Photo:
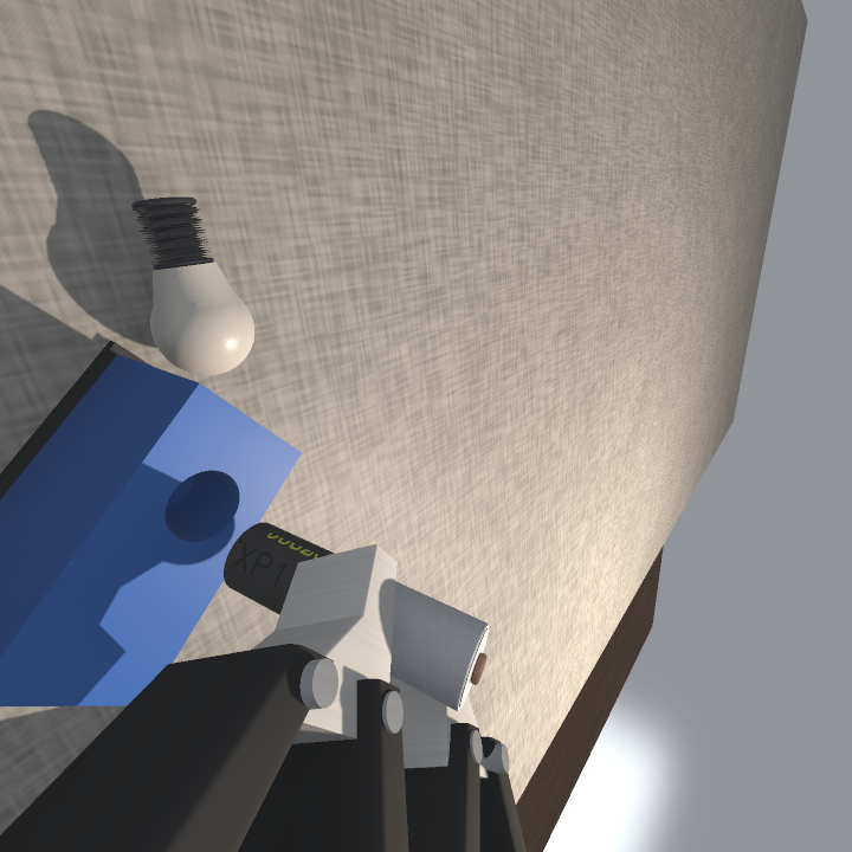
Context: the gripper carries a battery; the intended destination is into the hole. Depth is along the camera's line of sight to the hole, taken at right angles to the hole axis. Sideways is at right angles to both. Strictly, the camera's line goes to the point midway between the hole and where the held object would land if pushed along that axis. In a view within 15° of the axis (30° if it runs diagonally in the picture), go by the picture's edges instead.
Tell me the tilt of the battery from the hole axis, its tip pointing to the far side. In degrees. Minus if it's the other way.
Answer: -14
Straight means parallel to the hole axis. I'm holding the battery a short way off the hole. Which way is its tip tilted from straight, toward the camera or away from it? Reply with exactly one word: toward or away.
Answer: toward
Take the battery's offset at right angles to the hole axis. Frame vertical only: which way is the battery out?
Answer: Toward the bottom
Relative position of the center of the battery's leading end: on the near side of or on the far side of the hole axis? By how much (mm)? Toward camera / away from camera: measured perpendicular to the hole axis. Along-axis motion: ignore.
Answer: far side, 11 mm
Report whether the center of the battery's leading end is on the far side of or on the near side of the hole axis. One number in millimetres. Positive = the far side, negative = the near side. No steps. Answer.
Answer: 11
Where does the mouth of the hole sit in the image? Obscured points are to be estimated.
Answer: (204, 506)
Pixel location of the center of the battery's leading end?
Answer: (250, 554)
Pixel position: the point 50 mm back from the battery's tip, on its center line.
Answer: (475, 666)
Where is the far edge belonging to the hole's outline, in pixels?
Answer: (228, 523)
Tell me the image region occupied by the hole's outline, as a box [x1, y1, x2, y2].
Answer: [164, 470, 239, 541]
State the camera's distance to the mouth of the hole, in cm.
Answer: 10.2 cm
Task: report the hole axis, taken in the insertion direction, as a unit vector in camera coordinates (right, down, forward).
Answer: [-0.78, -0.23, 0.58]
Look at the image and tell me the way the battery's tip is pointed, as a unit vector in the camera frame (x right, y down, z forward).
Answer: [-0.90, -0.28, 0.34]
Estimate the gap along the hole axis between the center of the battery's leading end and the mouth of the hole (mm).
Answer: 8 mm
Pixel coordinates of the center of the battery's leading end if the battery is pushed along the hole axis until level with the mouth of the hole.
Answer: (229, 539)
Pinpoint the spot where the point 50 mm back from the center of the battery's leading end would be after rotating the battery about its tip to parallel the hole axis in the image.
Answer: (445, 694)
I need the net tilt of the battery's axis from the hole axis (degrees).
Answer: 15 deg
